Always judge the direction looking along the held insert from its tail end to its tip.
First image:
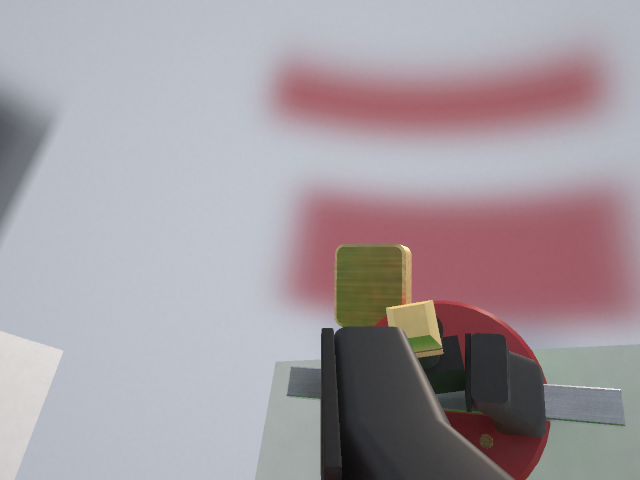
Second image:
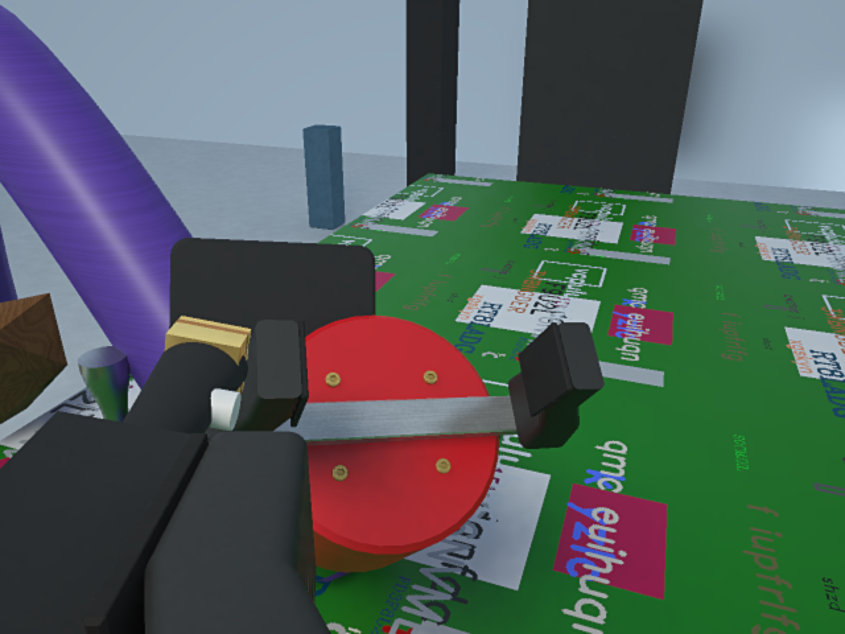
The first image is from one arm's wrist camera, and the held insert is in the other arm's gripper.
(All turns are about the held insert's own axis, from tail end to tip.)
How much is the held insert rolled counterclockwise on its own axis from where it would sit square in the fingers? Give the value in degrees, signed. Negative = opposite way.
-11.8
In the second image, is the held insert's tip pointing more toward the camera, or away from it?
Away
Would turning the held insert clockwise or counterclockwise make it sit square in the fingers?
Counterclockwise
